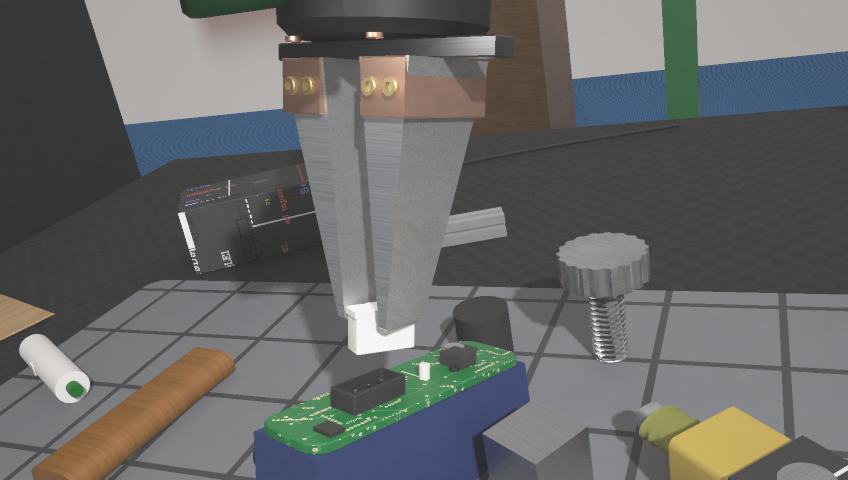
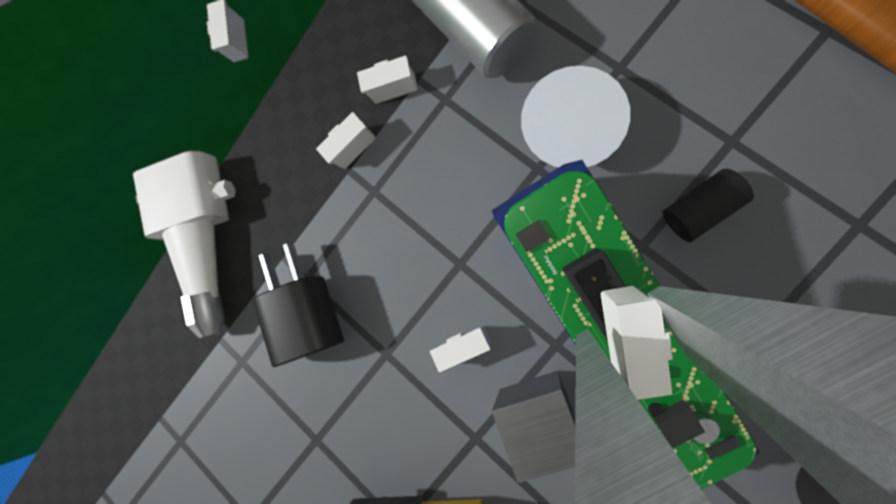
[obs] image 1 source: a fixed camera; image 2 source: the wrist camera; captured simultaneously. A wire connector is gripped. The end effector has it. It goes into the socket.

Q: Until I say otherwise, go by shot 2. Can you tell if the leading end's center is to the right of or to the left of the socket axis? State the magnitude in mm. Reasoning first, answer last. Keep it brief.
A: Leading end at (623, 327), socket at (607, 298)
Gap along the axis ≈ 10.6 mm
Pushed straight in, it lands at (610, 314)
Its miss has a component of 4.7 px to the right
Scale that way ≈ 3.7 px/mm
Offset = 4.7 / 3.7 = 1.3 mm
Answer: 1.3 mm right

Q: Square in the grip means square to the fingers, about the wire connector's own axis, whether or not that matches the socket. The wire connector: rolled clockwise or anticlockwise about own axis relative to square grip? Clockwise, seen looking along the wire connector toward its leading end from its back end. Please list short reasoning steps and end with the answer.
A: Across its leading end, its midline runs from (606, 330) to (640, 324)
Square in the fingers, that would run from (608, 336) to (638, 318)
So it's rolled about 23° clockwise
Answer: Clockwise

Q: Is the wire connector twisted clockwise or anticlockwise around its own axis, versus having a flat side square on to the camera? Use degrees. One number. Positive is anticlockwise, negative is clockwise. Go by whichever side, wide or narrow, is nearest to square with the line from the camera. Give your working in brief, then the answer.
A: Across its leading end, its midline runs from (606, 330) to (640, 324)
Square to the camera, that would run from (610, 338) to (636, 316)
So it's rolled about 32° clockwise
Answer: -32

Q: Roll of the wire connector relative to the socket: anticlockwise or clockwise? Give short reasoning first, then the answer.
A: Across its leading end, its midline runs from (606, 330) to (640, 324)
Matched to the socket, that would run from (608, 335) to (638, 319)
So it's rolled about 21° clockwise
Answer: Clockwise

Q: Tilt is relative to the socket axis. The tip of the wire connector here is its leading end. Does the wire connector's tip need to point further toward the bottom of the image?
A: Yes

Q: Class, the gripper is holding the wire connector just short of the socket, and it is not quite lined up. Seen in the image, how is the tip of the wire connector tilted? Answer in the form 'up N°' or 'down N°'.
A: up 2°

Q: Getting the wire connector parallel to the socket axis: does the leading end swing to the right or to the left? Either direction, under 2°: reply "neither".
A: neither

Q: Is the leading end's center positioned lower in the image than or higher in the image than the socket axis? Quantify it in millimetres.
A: 4.7 mm lower

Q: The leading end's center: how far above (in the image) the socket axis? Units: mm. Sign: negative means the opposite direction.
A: -4.7

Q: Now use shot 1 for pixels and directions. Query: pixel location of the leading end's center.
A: (381, 347)

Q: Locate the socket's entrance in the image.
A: (368, 380)

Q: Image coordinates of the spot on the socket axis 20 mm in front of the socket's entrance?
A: (367, 322)

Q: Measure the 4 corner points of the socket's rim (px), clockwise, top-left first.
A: (335, 386), (381, 368), (400, 374), (354, 393)

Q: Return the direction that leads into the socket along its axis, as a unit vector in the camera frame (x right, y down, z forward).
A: [0.00, 0.98, 0.20]

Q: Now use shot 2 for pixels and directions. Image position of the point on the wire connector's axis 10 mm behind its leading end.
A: (637, 343)

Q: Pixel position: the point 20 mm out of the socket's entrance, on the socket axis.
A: (632, 321)

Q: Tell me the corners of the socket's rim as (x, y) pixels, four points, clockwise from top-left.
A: (572, 274), (601, 257), (641, 321), (612, 338)

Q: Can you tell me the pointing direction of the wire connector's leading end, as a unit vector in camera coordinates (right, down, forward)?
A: [0.07, -0.18, 0.98]

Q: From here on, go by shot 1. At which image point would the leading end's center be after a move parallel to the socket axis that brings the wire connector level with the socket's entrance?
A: (381, 377)

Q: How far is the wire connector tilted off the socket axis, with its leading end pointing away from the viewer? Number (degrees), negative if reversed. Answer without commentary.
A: -1
